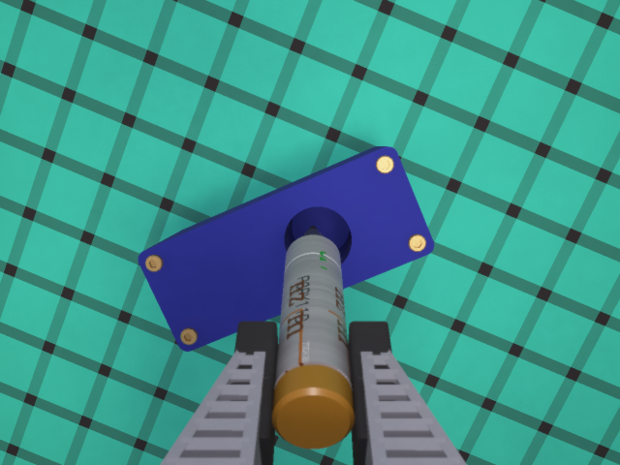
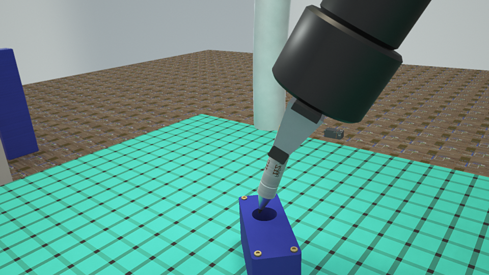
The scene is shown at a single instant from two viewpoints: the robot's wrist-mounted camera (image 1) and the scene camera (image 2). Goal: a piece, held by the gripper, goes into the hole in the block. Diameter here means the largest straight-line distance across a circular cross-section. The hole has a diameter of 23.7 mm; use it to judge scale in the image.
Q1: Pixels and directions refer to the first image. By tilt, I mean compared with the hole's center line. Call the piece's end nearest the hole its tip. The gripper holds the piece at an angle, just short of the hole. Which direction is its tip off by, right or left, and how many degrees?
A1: Left, 2 degrees
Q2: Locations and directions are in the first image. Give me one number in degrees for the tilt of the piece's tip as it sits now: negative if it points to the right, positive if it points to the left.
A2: +2°
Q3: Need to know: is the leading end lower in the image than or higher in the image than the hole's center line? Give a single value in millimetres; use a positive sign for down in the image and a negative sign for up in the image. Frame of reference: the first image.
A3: -5
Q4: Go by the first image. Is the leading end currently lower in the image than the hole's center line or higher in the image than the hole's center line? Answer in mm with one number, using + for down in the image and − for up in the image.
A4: -5
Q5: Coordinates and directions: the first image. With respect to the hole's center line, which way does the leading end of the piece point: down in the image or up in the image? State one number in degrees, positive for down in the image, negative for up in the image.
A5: -18
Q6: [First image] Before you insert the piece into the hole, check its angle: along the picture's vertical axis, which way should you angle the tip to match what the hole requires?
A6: Down
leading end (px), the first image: (312, 227)
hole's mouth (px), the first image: (317, 240)
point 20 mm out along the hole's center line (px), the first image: (315, 250)
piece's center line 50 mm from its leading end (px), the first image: (313, 311)
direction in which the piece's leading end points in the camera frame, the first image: [0.00, -0.45, 0.89]
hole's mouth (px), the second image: (264, 213)
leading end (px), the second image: (259, 212)
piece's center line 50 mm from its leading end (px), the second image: (275, 167)
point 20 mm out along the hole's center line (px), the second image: (263, 195)
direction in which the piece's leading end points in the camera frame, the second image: [-0.27, 0.88, 0.39]
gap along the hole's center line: 2 mm
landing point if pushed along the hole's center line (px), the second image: (259, 214)
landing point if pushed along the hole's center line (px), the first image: (313, 227)
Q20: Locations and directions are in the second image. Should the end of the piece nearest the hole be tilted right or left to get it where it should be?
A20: right
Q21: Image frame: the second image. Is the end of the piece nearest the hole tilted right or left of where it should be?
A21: left
